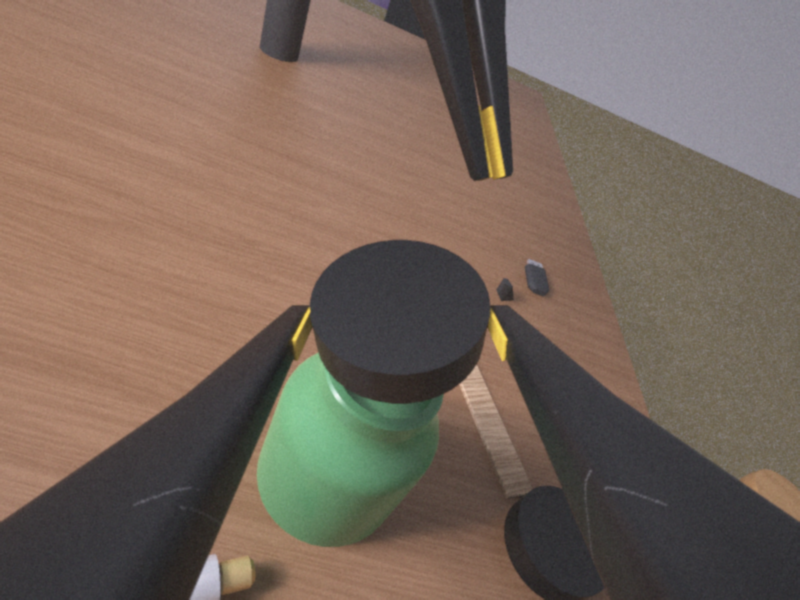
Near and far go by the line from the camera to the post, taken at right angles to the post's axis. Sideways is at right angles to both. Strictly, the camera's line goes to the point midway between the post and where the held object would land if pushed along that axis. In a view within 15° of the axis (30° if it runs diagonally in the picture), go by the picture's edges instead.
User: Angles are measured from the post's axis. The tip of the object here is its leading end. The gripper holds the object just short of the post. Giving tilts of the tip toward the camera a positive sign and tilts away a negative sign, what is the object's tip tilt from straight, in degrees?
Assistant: -12°
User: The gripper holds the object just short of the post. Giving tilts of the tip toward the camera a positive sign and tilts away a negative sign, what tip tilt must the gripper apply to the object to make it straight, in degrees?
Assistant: +12°
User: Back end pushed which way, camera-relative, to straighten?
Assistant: Away from the camera.
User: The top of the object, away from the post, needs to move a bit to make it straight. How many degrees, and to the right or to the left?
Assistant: 18° to the right
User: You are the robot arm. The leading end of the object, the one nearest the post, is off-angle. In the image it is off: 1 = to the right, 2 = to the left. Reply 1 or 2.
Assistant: 1
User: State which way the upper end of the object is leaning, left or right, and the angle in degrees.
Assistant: Left, 18 degrees
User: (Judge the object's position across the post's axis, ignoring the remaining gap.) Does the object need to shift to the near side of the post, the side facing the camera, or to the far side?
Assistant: far
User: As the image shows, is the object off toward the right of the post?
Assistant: No
